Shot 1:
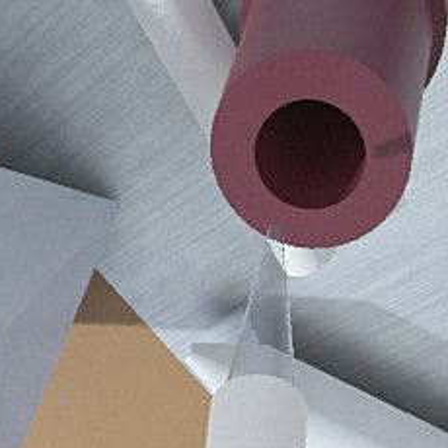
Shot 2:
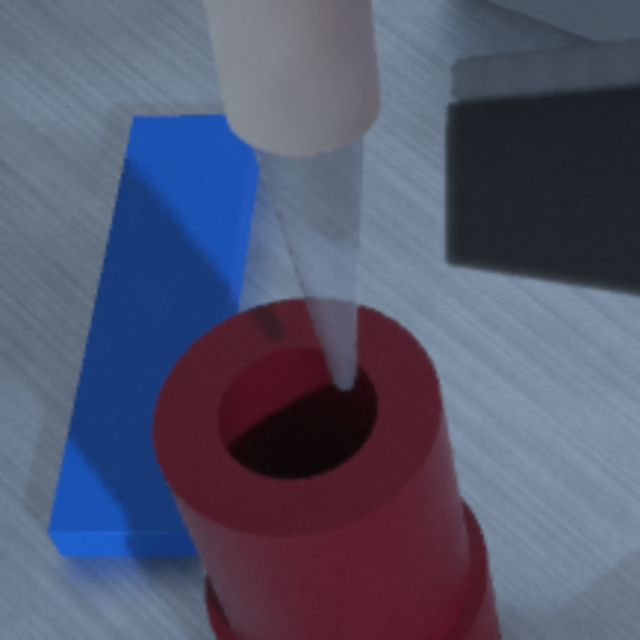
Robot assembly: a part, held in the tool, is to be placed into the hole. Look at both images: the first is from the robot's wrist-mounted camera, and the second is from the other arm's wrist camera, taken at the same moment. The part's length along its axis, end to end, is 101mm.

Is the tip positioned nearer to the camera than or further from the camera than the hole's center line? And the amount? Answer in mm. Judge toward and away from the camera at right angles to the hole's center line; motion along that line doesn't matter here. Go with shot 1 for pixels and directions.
6 mm further
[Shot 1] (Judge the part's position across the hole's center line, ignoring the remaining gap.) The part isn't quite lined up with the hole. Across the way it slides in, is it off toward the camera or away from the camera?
away
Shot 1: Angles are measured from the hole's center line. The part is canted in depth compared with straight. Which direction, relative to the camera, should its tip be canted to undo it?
Away from the camera
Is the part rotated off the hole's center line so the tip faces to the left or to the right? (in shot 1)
Left
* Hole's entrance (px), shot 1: (309, 156)
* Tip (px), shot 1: (275, 229)
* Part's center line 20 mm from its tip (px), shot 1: (266, 329)
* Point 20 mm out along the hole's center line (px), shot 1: (287, 244)
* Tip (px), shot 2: (344, 382)
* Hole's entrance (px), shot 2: (298, 411)
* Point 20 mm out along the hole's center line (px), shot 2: (261, 291)
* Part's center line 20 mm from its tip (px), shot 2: (322, 233)
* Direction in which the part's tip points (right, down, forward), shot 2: [-0.05, 0.64, 0.77]
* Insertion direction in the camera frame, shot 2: [-0.01, 0.55, 0.83]
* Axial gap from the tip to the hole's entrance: 9 mm
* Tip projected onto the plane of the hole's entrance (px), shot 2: (357, 431)
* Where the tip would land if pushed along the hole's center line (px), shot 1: (285, 192)
